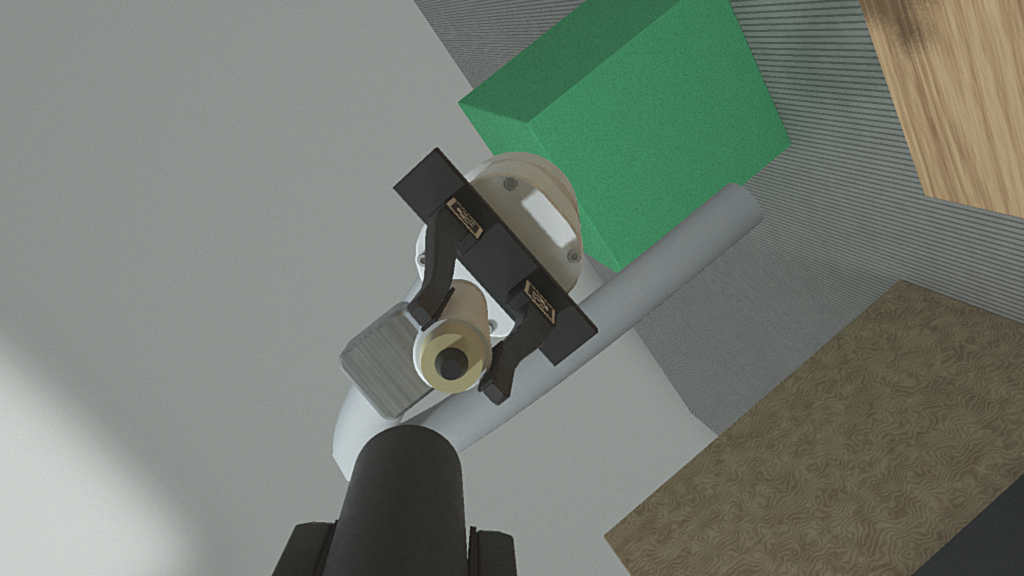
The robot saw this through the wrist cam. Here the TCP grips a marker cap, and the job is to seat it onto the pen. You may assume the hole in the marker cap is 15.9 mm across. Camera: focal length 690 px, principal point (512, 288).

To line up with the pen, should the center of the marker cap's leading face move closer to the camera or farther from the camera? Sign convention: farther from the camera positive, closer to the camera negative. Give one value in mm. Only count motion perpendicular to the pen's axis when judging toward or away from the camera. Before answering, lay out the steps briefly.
Leading end at (408, 474), pen at (450, 370)
Gap along the axis ≈ 27.8 mm
Pushed straight on, it lands at (420, 420)
Its miss has a component of 54.0 px farther from the camera
Scale that way ≈ 4.61 px/mm
Offset = 54.0 / 4.61 = 11.7 mm
=> -11.7

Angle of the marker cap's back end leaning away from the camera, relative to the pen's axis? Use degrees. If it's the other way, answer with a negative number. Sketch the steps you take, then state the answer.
If it were straight, the marker cap would be seen about 24° from end-on
It's seen about 25° from end-on
Its back end leans 25 - 24 = 1° farther from the camera, so its leading end points closer to the camera
=> 1

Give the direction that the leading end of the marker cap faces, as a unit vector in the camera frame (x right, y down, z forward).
[-0.10, -0.18, 0.98]

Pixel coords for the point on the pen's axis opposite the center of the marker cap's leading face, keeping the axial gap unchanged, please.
(445, 414)
